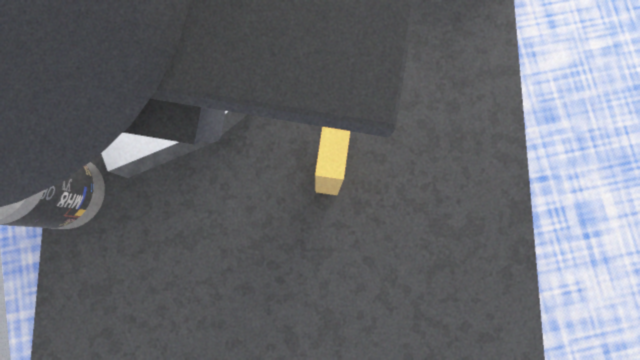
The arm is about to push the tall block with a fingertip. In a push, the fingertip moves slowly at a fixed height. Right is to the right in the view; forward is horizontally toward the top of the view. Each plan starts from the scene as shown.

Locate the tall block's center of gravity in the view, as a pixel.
(331, 159)

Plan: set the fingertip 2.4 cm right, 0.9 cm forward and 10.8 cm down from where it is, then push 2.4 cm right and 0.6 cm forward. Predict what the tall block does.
It starts to tip over.

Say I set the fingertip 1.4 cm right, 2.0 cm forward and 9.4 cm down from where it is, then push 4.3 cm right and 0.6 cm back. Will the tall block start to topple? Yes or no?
Yes
